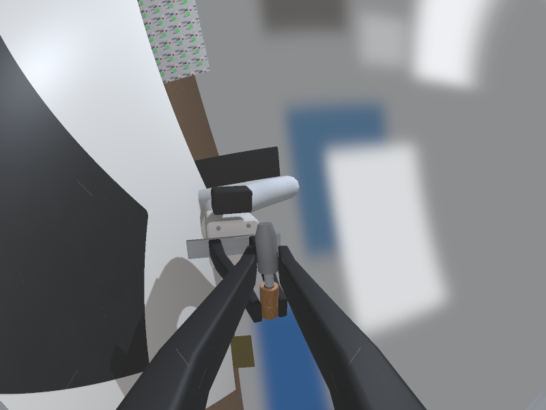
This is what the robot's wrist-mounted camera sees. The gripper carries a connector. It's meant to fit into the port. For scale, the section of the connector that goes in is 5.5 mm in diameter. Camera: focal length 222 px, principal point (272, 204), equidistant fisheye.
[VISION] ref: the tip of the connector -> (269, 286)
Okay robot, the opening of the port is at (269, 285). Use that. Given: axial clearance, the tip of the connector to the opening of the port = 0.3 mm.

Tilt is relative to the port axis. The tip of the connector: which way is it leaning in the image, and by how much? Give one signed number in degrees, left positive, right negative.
-4°
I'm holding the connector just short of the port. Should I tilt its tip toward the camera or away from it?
Away from the camera.
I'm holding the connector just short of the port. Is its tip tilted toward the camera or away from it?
Toward the camera.
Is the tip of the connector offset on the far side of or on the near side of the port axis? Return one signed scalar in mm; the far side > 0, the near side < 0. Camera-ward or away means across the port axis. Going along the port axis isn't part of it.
-1.3
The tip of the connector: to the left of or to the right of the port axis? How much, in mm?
0.3 mm right
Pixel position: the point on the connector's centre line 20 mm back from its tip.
(267, 255)
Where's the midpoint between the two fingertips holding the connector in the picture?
(267, 257)
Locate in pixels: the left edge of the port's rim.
(263, 285)
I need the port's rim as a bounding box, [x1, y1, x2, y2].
[264, 282, 274, 288]
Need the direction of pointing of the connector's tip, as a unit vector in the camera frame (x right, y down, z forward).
[0.06, 0.99, 0.15]
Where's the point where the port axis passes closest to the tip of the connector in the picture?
(269, 285)
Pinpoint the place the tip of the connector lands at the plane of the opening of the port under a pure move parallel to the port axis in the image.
(269, 286)
